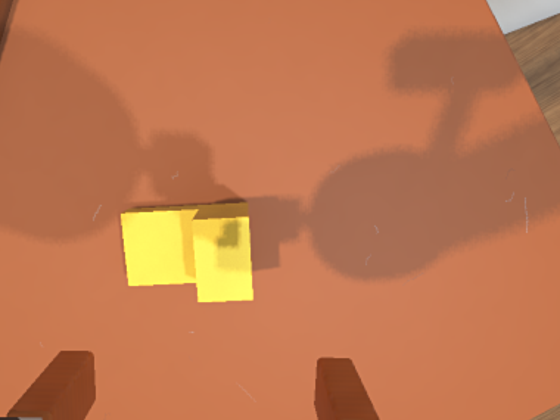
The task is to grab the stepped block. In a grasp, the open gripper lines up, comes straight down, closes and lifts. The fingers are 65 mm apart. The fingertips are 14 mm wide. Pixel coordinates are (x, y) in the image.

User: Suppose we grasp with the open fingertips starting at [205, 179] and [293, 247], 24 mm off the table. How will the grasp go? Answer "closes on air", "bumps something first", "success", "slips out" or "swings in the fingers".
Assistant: slips out
